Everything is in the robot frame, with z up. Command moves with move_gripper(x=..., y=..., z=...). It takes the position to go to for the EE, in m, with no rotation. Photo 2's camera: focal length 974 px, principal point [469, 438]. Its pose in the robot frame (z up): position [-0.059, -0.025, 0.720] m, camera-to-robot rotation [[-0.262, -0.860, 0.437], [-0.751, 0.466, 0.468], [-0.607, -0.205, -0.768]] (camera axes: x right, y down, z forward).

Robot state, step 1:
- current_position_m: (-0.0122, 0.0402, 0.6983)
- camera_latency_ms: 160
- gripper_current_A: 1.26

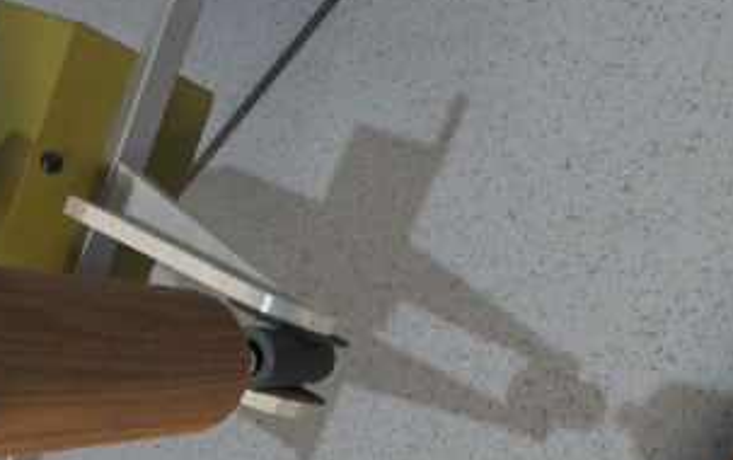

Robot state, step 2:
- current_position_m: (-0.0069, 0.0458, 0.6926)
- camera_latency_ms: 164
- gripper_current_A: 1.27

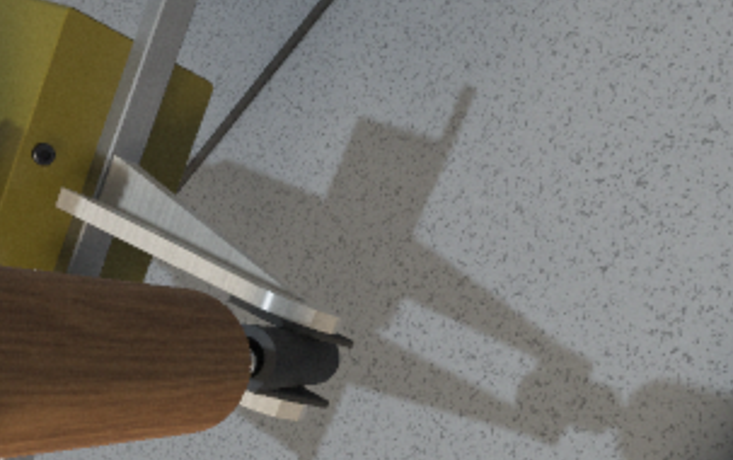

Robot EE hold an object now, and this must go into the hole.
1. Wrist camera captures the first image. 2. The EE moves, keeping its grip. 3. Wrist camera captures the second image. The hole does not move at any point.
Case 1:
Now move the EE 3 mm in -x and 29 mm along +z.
move_gripper(x=-0.0099, y=0.0458, z=0.7216)

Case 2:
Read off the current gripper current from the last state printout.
1.27 A

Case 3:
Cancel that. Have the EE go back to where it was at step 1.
move_gripper(x=-0.0122, y=0.0402, z=0.6983)

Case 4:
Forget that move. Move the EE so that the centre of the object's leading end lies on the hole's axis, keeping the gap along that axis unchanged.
move_gripper(x=-0.0063, y=0.0457, z=0.6929)
